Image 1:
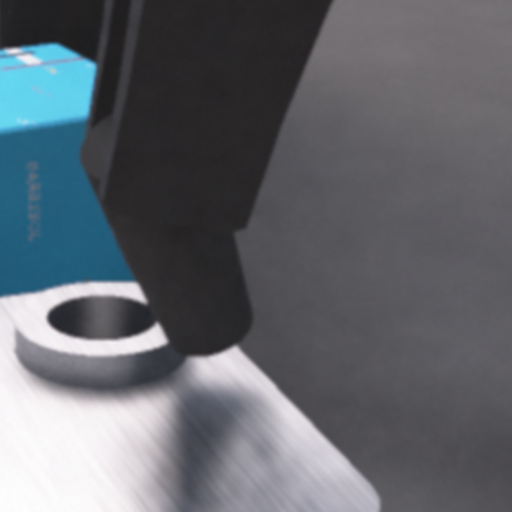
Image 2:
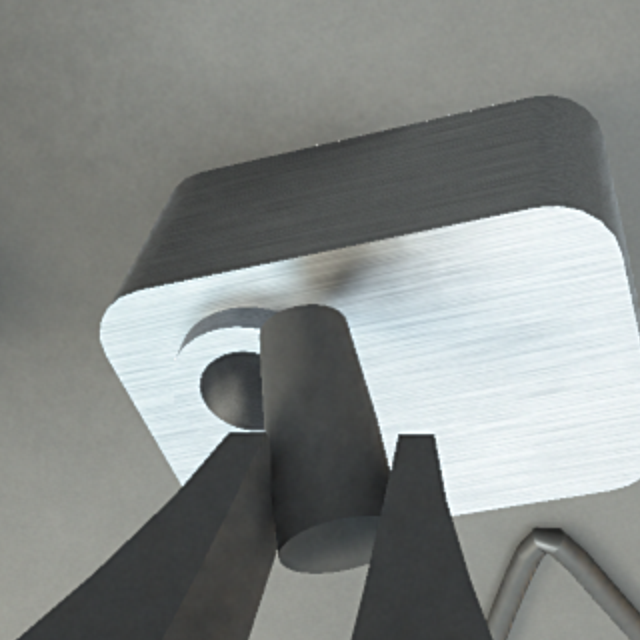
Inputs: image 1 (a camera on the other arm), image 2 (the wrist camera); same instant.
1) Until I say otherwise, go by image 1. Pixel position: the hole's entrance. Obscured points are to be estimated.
(102, 317)
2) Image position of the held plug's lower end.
(209, 324)
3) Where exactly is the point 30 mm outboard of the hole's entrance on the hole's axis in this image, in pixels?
(102, 90)
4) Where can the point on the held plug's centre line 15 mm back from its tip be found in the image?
(176, 236)
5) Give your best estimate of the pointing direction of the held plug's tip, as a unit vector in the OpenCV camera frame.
[0.20, 0.70, 0.69]
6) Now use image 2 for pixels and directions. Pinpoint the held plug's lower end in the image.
(303, 331)
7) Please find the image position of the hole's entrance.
(251, 392)
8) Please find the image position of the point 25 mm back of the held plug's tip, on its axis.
(336, 508)
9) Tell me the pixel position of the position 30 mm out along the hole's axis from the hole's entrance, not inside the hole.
(196, 564)
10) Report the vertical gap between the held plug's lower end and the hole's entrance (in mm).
2.5 mm
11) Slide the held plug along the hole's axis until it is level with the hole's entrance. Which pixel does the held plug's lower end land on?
(307, 319)
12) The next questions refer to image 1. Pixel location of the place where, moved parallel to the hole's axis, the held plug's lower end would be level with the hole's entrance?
(209, 343)
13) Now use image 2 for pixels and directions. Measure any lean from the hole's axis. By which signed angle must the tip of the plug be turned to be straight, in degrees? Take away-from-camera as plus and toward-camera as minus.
+13.5°
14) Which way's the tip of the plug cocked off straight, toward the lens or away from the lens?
Toward
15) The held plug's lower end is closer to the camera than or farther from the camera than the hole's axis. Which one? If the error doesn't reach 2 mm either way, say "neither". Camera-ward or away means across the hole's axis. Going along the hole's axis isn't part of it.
Closer
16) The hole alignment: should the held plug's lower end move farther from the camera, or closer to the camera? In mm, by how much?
Farther, 14.7 mm
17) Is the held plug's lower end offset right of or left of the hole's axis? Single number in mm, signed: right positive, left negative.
+4.2
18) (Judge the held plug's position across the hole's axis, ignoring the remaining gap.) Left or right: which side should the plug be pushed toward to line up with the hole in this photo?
left
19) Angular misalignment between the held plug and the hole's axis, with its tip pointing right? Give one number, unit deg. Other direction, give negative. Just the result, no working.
-21.1
